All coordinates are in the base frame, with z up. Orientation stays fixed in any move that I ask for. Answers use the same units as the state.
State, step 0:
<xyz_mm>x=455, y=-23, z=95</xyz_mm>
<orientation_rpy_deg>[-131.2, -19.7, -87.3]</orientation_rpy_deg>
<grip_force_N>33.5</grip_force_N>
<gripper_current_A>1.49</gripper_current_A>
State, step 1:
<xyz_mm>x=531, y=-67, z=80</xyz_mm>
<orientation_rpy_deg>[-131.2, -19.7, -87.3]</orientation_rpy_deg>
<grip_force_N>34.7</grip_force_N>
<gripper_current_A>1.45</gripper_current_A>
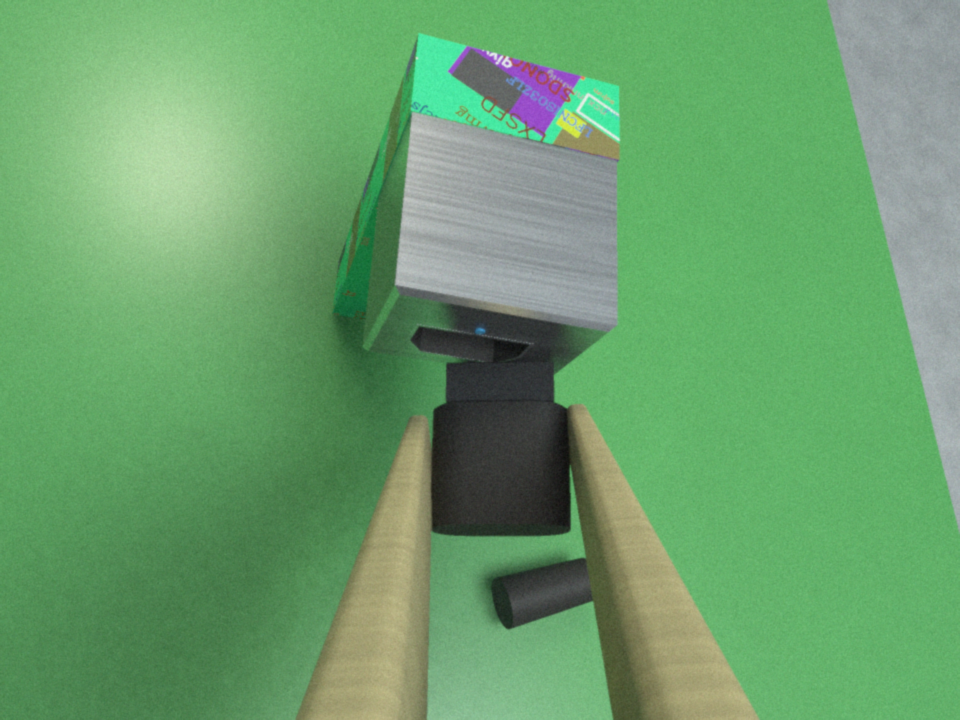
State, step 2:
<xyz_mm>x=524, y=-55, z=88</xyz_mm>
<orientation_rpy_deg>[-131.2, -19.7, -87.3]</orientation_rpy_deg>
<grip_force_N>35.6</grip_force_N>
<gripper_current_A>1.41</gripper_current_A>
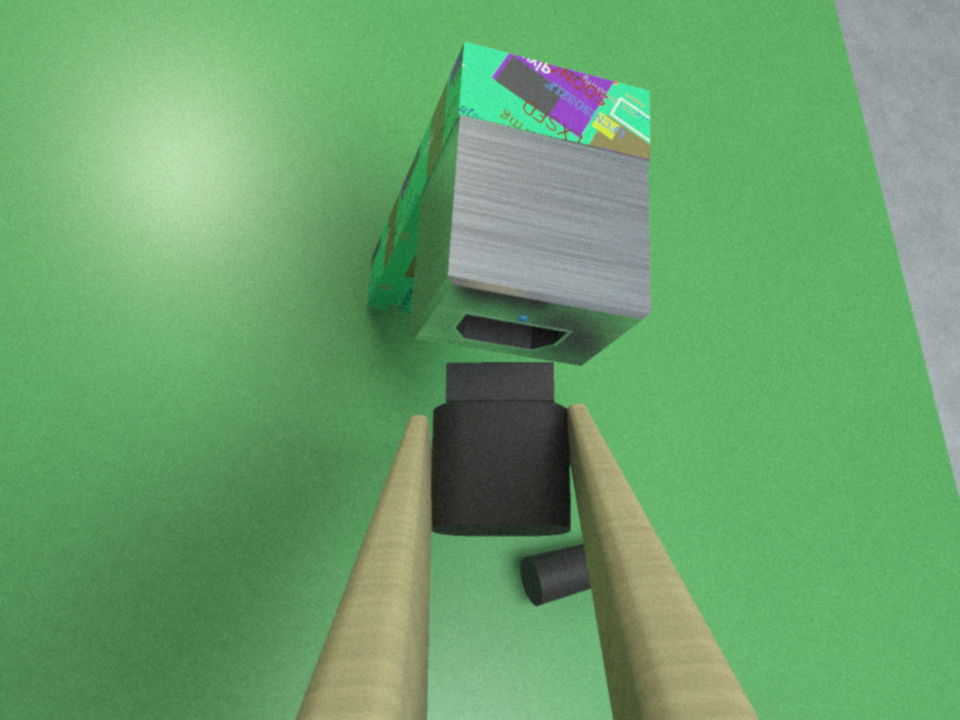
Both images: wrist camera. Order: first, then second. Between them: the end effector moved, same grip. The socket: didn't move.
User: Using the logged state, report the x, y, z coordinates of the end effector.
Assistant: x=524, y=-55, z=88

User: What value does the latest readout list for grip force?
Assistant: 35.6 N

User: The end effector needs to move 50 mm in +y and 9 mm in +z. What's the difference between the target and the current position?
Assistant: x=0, y=50, z=9
